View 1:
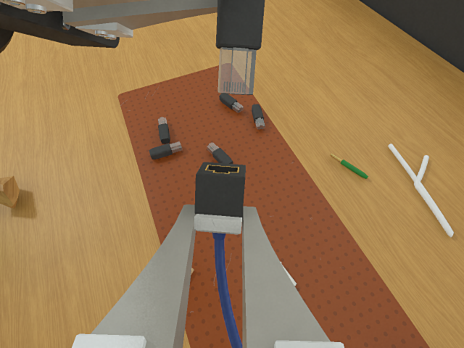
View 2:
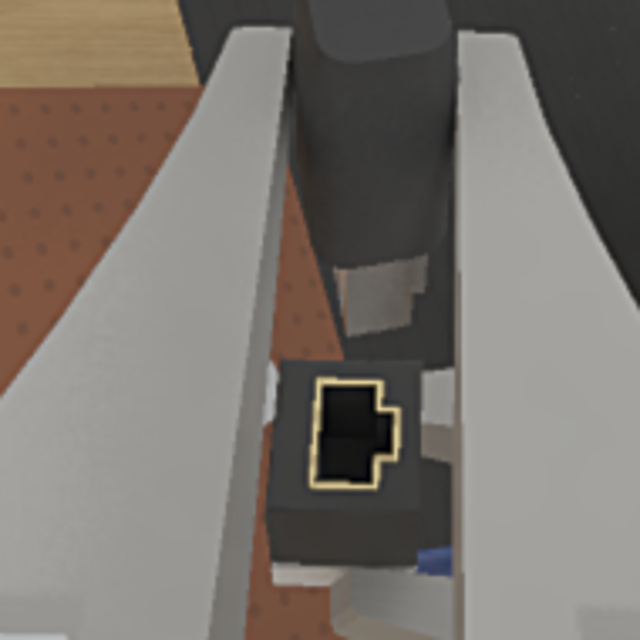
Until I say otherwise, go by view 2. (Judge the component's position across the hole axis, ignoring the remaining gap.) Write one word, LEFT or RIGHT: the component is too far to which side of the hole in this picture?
RIGHT

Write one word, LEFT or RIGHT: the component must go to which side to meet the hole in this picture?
LEFT

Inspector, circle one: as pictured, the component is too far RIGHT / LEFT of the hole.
Right

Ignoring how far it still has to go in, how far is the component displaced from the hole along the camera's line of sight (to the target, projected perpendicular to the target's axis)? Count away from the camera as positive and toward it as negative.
+3.0 mm

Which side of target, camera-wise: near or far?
Far.

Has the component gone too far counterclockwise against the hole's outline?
Yes
